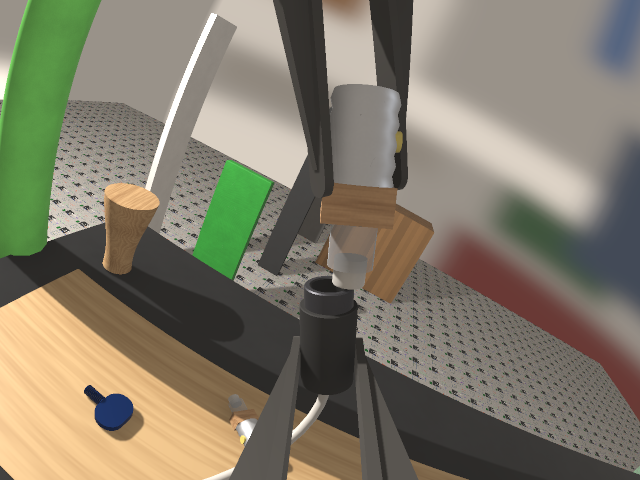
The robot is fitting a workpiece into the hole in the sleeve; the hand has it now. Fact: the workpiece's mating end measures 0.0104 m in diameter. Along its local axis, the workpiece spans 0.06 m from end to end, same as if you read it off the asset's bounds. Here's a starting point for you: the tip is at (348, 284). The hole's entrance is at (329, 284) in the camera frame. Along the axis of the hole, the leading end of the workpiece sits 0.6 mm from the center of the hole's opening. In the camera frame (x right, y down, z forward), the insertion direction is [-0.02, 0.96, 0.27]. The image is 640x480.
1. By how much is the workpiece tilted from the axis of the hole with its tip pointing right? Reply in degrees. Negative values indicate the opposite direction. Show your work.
Tip at (348, 284)
50 mm back along its center line: (364, 123)
If it were straight, that would be at (353, 121)
The difference has a component of 11.2 px right
At about 3.41 px/mm, that's 11.2 / 3.41 = 3.3 mm
Its rear end leans asin(3.3 / 50) = 4° that way, so its tip points left
Answer: -4
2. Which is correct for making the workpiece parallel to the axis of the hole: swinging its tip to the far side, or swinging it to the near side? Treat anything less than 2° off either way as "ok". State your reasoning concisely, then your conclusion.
If it were straight, the workpiece would be seen about 67° from end-on
It's seen about 71° from end-on
Its rear end leans 71 - 67 = 4° to the far side, so its tip points to the near side
Answer: Far side
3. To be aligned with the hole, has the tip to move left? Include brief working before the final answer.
Tip at (348, 284), hole at (329, 284)
Gap along the axis ≈ 0.6 mm
Pushed straight in, it lands at (348, 285)
Its miss has a component of 19.0 px right
Scale that way ≈ 3.14 px/mm
Offset = 19.0 / 3.14 = 6.1 mm
Answer: Yes
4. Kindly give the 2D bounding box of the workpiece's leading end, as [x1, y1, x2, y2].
[332, 278, 363, 289]
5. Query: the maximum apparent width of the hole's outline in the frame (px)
37 px
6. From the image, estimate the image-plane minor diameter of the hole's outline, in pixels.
14 px
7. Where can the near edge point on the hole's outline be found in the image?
(328, 292)
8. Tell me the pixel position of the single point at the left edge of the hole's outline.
(310, 283)
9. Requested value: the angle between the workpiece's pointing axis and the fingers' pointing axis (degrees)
8°
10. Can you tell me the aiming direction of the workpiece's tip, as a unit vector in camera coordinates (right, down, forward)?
[-0.09, 0.97, 0.22]
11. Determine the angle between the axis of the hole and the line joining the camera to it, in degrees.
67°
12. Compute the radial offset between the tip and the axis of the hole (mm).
6.1 mm
